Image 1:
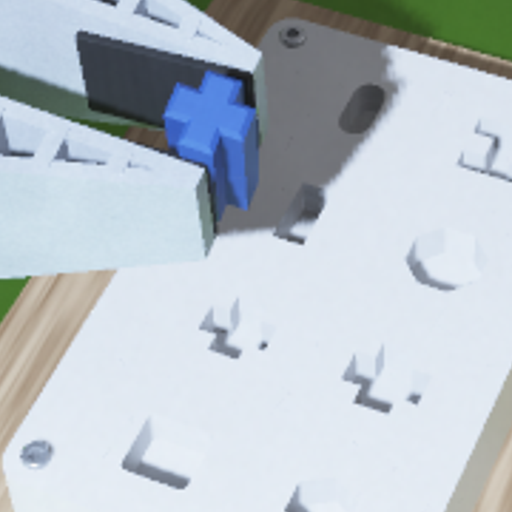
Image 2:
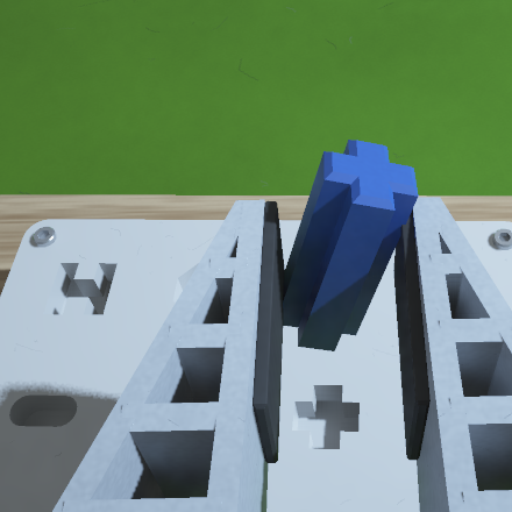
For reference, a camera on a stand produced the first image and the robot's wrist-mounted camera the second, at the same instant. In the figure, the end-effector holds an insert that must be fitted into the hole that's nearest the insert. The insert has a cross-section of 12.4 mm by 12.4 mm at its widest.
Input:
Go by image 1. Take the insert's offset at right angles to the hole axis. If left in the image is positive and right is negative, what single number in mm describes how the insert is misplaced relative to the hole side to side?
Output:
+1 mm
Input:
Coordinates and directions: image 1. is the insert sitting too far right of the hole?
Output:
no
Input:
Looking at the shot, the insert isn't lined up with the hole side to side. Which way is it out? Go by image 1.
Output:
Left
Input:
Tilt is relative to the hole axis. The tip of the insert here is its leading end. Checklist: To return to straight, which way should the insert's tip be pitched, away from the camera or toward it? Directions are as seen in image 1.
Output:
The tip should be pitched 20.4° toward the camera.
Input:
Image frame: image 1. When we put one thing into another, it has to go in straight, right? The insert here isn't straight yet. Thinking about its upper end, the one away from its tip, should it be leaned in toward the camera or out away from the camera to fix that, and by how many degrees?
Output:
Out away from the camera, 20.4 degrees.
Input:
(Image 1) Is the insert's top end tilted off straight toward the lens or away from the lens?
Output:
Toward the lens, 20.4 degrees.
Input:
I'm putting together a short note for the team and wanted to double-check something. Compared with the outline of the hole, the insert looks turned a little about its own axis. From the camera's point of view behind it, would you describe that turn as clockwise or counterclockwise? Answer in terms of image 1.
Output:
Counterclockwise
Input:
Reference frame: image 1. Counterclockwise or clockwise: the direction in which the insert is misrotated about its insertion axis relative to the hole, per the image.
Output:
counterclockwise
